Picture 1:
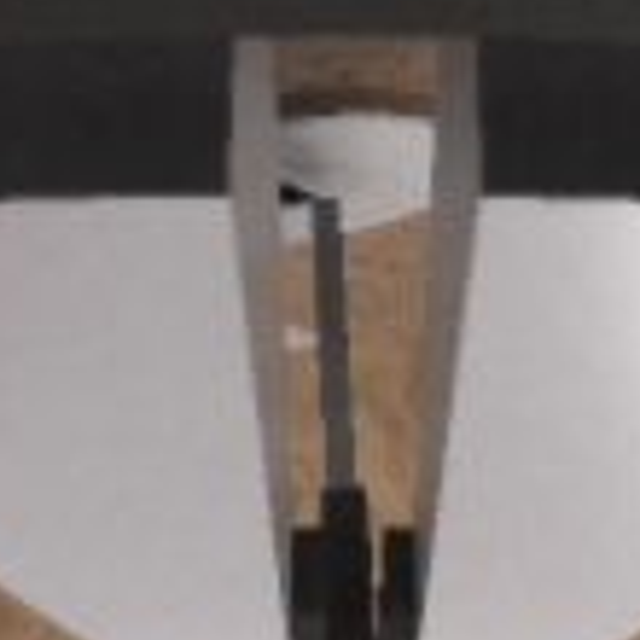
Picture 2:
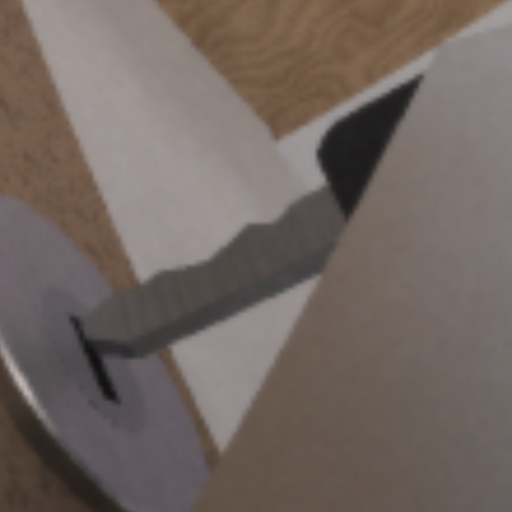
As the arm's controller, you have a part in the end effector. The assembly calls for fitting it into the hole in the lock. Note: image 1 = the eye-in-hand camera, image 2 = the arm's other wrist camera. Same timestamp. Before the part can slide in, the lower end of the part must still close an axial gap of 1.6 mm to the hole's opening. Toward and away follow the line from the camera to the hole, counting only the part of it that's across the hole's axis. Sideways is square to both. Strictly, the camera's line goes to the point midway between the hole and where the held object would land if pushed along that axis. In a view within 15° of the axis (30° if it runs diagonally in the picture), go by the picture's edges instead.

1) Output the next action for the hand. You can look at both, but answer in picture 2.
Swing the part's tail end 3 degrees toward the top of the picture and 5 degrees toward the viewer, pivoting on its leading end. Roll it 27 degrees anticlockwise, as seen from its tail end. Move the part 1.6 mm toward the bottom of the picture and 2.8 mm away from the viewer. Then slide it straight in.
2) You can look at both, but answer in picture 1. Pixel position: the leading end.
(323, 201)
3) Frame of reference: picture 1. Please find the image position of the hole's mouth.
(279, 192)
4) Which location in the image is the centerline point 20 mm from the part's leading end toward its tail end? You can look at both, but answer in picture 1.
(340, 475)
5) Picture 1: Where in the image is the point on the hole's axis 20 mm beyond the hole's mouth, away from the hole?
(320, 458)
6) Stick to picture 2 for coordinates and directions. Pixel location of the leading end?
(89, 337)
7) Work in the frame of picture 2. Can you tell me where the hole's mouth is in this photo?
(93, 359)
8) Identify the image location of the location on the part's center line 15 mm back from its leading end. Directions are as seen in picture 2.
(270, 254)
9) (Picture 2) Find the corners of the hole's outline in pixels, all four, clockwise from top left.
(67, 312), (85, 322), (121, 406), (103, 397)
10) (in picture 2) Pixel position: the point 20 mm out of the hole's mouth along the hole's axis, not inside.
(320, 240)
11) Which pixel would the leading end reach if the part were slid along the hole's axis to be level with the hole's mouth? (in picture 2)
(71, 346)
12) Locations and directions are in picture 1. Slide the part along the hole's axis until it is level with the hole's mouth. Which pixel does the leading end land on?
(320, 181)
